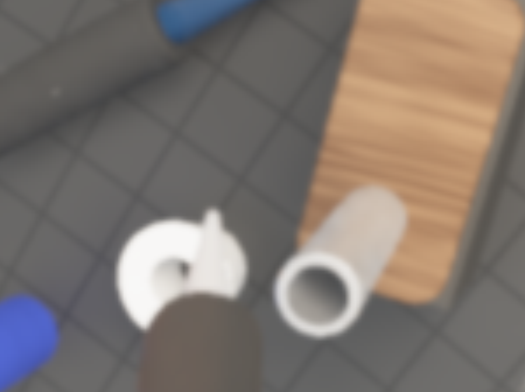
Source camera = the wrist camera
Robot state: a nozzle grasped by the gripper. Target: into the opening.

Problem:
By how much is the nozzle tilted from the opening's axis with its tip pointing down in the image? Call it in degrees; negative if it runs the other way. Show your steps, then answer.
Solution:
Tip at [212, 215]
30 mm back along its center line: [204, 328]
If it were straight, that would be at [141, 273]
The difference has a component of 56.3 px down in the image
At about 8.43 px/mm, that's 56.3 / 8.43 = 6.7 mm
Its back end leans asin(6.7 / 30) = 13° that way, so its tip points up in the image
Final answer: -13
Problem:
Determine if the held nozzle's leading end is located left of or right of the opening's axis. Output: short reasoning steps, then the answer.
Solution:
Tip at [212, 215], opening at [317, 295]
Gap along the axis ≈ 15.9 mm
Pushed straight in, it lands at [242, 192]
Its miss has a component of 76.5 px left
Scale that way ≈ 6.71 px/mm
Offset = 76.5 / 6.71 = 11.4 mm
Final answer: Left
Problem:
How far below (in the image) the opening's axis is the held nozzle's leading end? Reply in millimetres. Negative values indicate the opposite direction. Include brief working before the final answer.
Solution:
Tip at [212, 215], opening at [317, 295]
Gap along the axis ≈ 15.9 mm
Pushed straight in, it lands at [242, 192]
Its miss has a component of 98.5 px up in the image
Scale that way ≈ 6.52 px/mm
Offset = 98.5 / 6.52 = 15.1 mm
Final answer: -15.1
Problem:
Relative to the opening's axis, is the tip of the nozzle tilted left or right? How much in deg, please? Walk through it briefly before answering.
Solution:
Tip at [212, 215]
30 mm back along its center line: [204, 328]
If it were straight, that would be at [141, 273]
The difference has a component of 57.6 px right
At about 8.55 px/mm, that's 57.6 / 8.55 = 6.7 mm
Its back end leans asin(6.7 / 30) = 13° that way, so its tip points left
Final answer: Left, 13°
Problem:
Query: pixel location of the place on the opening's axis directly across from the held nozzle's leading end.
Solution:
[295, 327]
